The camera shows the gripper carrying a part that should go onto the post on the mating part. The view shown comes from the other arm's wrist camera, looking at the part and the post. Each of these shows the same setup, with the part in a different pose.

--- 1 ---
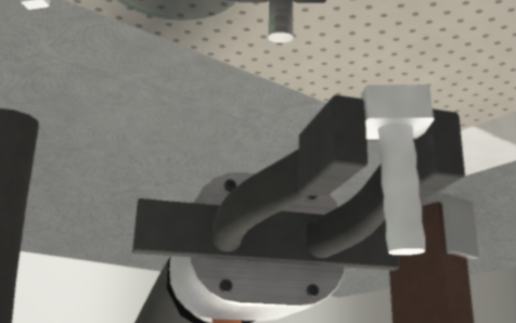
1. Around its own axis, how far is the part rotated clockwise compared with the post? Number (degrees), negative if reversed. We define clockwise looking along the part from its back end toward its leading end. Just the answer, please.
+2
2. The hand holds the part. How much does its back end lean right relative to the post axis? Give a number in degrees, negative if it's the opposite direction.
+2
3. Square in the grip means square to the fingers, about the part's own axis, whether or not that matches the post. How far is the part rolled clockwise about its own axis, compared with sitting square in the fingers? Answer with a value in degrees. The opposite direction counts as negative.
-14
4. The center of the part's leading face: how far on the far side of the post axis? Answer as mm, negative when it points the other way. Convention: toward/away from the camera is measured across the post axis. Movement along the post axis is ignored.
+9.5
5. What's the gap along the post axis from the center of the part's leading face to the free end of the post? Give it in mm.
12.1 mm

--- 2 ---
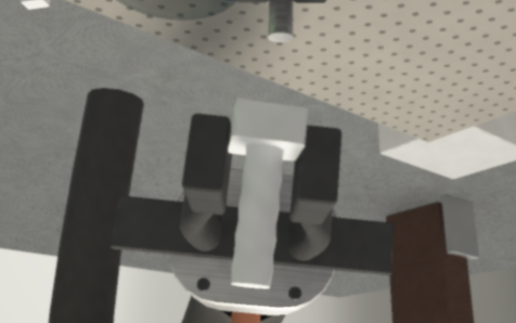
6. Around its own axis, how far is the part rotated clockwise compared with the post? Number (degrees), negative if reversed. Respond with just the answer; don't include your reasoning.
+8
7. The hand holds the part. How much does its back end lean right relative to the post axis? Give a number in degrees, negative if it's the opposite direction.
-5
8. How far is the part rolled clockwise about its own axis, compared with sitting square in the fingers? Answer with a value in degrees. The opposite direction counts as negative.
+5
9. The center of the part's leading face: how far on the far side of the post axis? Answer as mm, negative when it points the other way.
-3.5
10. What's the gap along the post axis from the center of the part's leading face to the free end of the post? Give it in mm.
21.2 mm

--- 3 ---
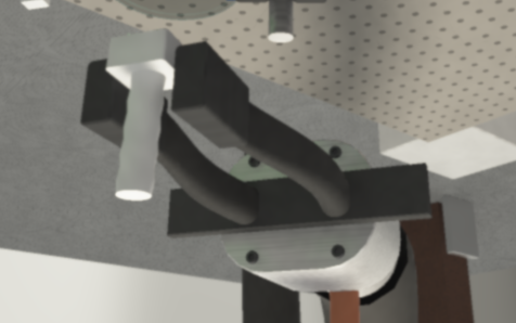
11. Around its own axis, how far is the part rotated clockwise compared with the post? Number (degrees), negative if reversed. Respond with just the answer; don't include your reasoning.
-20
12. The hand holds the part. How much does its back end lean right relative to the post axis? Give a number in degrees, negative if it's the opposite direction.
-2
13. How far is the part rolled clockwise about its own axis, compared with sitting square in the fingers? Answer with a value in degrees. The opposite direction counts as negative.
0
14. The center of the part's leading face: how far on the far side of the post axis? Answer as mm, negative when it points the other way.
+6.8
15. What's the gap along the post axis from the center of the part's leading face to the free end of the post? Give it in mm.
0.9 mm

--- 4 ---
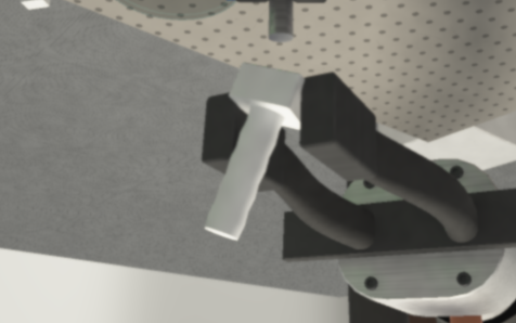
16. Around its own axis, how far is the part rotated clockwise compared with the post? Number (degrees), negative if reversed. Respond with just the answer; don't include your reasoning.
-19
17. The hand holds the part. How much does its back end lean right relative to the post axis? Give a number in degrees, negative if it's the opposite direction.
-20
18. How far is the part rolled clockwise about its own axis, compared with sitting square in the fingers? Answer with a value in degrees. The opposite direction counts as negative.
+10
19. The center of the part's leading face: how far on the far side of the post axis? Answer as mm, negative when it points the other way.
0.0
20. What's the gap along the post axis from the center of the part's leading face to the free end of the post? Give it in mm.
11.4 mm

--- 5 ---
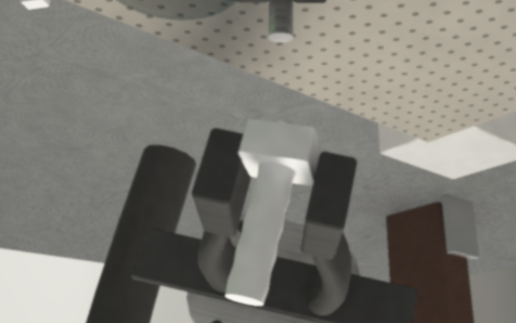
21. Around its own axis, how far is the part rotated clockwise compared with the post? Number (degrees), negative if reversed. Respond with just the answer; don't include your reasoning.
-10
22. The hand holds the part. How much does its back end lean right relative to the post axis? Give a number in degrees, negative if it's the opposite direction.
-13
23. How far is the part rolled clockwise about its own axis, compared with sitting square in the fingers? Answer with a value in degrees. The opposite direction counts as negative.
-10
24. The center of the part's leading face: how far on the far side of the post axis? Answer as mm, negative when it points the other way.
+1.4
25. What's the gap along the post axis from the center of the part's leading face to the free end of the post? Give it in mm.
24.8 mm

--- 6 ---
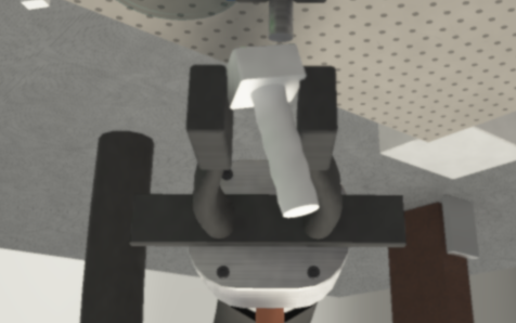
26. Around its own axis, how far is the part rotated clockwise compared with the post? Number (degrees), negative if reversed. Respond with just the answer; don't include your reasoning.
+16
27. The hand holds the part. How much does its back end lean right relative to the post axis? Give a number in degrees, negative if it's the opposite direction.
+15
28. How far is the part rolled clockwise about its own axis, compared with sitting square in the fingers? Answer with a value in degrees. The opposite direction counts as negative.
+16
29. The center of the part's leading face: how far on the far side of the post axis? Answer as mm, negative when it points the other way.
-0.1
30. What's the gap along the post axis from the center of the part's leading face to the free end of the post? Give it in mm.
6.3 mm

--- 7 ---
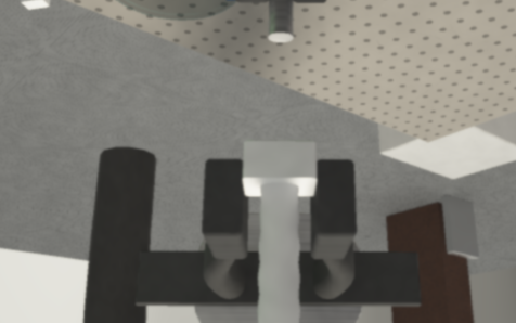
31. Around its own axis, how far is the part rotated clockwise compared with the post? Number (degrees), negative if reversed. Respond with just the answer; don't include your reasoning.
0
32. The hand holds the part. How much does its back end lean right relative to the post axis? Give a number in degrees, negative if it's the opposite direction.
0
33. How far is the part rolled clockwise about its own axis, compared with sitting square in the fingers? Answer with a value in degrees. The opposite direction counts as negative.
0
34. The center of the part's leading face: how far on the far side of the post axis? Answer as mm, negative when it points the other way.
0.0
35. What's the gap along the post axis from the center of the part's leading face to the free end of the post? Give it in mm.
29.0 mm

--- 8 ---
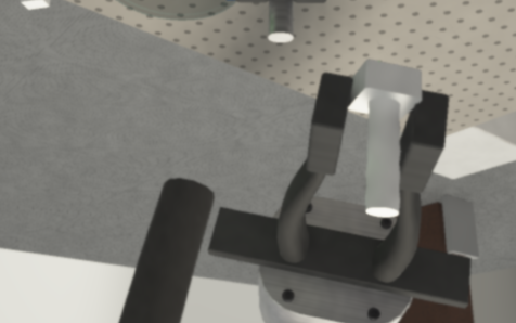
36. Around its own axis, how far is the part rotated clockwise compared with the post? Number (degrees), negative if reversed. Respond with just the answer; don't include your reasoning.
+15
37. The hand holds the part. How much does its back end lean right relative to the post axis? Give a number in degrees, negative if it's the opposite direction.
-4
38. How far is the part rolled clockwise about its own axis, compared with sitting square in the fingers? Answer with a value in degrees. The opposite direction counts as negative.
+15
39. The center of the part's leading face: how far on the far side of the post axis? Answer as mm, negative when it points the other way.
+20.5
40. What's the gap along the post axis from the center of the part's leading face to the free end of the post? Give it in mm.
0.9 mm
